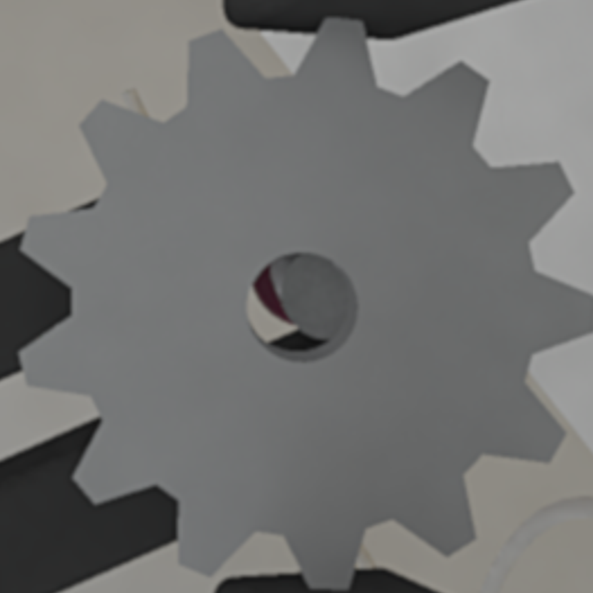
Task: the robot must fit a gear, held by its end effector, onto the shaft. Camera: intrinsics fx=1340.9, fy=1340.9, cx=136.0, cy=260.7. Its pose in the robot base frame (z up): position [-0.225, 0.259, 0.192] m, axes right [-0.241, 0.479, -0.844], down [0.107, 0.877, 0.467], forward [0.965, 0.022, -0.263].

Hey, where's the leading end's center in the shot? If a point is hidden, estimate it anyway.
[297, 300]

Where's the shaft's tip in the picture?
[329, 292]

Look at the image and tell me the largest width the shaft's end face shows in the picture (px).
95

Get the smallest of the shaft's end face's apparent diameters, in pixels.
93

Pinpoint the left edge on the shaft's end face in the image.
[281, 292]

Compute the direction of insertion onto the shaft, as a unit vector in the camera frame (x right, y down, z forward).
[0.07, -0.06, 1.00]

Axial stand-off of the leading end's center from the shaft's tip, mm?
Unclear from nearly end-on: roughly 0 to 13 mm. A side view would settle it.

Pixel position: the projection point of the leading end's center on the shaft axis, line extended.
[332, 296]

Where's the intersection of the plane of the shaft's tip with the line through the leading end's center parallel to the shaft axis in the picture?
[294, 296]

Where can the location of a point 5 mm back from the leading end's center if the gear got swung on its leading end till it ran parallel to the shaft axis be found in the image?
[299, 305]

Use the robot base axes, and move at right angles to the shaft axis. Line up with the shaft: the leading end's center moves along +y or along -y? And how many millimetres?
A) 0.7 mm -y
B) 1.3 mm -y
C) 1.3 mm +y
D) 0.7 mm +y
C

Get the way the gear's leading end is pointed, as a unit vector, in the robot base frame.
[0.94, 0.02, -0.33]

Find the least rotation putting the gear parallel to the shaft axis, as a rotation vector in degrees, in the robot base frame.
[0, 1, -1]

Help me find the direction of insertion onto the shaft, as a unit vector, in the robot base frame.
[0.94, 0.00, -0.35]

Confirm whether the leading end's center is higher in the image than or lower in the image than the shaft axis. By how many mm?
0.5 mm lower

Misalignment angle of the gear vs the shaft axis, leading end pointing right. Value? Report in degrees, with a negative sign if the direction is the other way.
0
